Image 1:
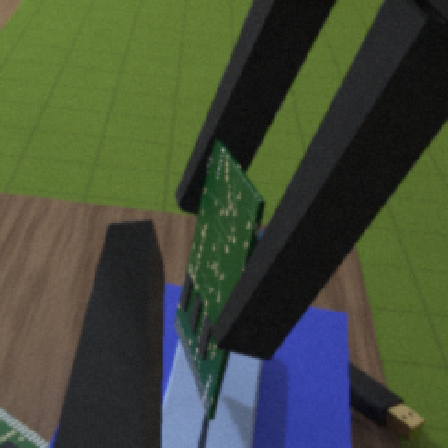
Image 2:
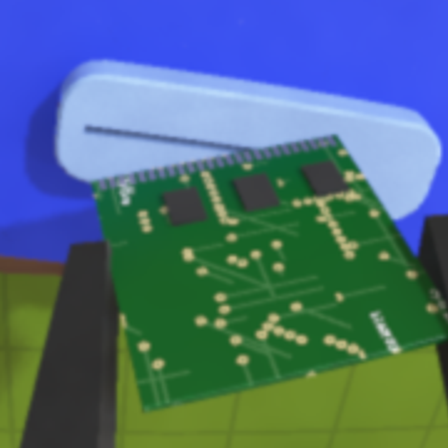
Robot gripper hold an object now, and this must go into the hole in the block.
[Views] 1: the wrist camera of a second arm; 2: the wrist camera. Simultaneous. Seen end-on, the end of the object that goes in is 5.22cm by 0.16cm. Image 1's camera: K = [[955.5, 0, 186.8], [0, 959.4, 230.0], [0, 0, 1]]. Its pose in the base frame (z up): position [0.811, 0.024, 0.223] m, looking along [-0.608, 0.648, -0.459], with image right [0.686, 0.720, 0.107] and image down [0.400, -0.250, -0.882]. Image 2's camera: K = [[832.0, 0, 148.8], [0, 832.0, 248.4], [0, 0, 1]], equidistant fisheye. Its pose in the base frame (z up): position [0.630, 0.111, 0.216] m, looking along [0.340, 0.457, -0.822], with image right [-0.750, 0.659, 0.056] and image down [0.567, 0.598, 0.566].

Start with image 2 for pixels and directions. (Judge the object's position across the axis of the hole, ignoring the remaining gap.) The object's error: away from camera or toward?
Toward the camera.

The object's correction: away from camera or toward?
Away from the camera.

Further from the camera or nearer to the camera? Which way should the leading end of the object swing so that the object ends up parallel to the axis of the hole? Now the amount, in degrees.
Further, 7.2°

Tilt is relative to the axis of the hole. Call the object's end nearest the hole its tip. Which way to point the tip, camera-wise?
Away from the camera.

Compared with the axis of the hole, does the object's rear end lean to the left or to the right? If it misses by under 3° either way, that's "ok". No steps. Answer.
Right

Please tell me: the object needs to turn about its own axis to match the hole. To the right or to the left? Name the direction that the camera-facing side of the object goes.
Right

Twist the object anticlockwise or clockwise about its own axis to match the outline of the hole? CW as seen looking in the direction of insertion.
Clockwise
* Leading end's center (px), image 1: (192, 368)
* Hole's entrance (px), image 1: (205, 423)
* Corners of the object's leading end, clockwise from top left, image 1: (174, 325), (179, 326), (213, 419), (207, 418)
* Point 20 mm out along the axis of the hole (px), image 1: (214, 366)
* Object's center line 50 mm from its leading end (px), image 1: (230, 199)
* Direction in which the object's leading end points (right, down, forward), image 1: [-0.20, 0.92, 0.33]
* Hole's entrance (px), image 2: (199, 144)
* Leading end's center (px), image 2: (216, 158)
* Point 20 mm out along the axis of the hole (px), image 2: (210, 189)
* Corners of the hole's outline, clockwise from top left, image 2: (85, 125), (309, 156), (306, 163), (84, 133)
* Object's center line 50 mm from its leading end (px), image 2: (292, 332)
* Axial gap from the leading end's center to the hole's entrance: 18 mm
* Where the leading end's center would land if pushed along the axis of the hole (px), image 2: (206, 121)
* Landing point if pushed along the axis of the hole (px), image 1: (185, 419)

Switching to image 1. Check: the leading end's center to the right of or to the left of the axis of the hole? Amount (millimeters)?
Left, 6 mm

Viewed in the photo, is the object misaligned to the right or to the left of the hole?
Left
